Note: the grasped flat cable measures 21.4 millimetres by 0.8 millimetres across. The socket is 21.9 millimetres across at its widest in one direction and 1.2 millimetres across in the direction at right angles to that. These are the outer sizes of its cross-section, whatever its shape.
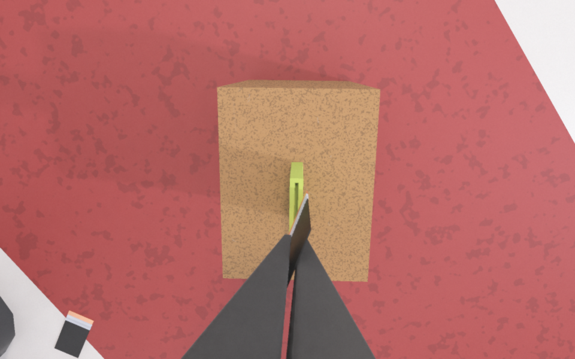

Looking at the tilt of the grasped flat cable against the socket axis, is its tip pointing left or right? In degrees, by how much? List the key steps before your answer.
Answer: Tip at [296, 215]
30 mm back along its center line: [297, 246]
If it were straight, that would be at [296, 246]
The difference has a component of 0.9 px right
At about 3.12 px/mm, that's 0.9 / 3.12 = 0.3 mm
Its rear end leans asin(0.3 / 30) = 1° that way, so its tip points left
Answer: 1° left
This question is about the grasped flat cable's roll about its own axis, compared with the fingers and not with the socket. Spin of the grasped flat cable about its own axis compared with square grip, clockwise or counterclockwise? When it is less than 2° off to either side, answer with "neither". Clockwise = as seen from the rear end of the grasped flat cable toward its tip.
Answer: clockwise
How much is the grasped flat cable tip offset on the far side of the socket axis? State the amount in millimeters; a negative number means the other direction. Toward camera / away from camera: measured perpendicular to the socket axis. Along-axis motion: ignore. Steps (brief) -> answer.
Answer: Tip at [296, 215], socket at [296, 210]
Gap along the axis ≈ 0.2 mm
Pushed straight in, it lands at [297, 215]
Its miss has a component of 4.7 px away from the camera
Scale that way ≈ 2.43 px/mm
Offset = 4.7 / 2.43 = 1.9 mm
Answer: 1.9
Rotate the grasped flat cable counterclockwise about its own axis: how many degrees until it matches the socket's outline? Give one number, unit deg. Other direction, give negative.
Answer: 20
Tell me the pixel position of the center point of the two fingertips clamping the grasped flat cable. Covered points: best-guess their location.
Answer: [294, 241]
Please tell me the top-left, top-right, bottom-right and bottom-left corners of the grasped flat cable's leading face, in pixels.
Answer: [305, 190], [307, 191], [288, 239], [286, 238]
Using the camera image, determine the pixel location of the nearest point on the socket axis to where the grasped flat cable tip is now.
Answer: [296, 210]
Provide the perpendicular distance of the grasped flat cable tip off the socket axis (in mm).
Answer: 2.0
